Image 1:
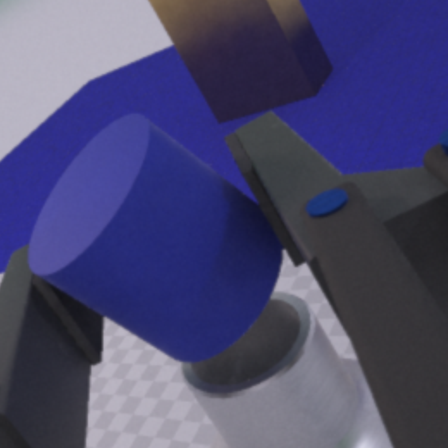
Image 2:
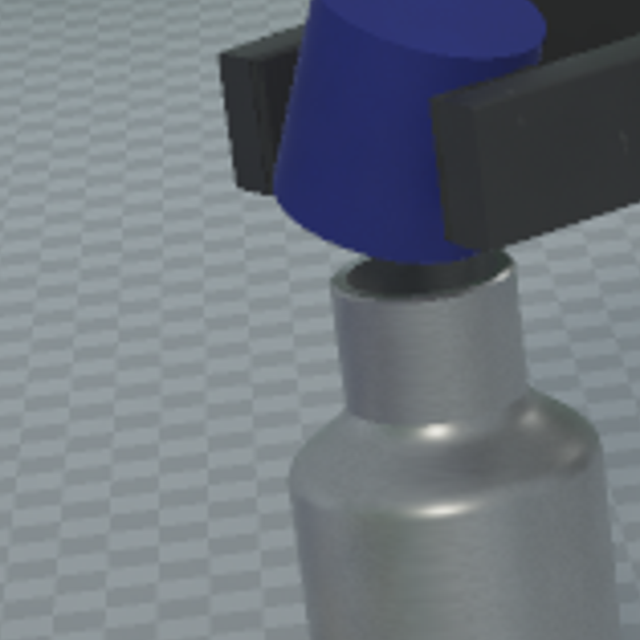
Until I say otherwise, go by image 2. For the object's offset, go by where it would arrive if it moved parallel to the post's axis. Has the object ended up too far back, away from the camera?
No
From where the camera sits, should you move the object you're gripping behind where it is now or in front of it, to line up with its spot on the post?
Behind
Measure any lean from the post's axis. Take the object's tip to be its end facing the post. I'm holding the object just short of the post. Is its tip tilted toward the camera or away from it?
Away from the camera.
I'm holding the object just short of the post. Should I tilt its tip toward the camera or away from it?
Toward the camera.
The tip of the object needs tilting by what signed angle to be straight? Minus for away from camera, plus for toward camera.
+10°
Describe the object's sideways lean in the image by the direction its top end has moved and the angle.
Right, 18°
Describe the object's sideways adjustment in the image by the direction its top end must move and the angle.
Left, 18°
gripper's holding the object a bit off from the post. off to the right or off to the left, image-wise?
to the left
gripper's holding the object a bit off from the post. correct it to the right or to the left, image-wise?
to the right
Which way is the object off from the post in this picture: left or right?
left
